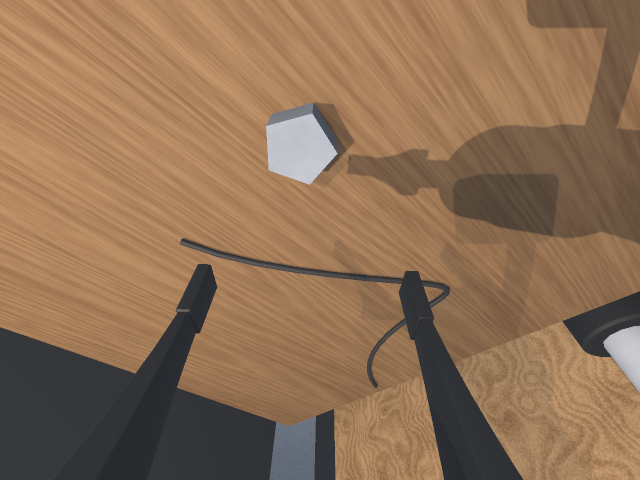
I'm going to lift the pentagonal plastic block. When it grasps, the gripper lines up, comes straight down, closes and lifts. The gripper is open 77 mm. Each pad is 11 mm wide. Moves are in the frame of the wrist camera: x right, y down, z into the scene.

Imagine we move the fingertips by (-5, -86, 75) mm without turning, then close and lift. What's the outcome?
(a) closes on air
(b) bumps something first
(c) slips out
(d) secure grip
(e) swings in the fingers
d
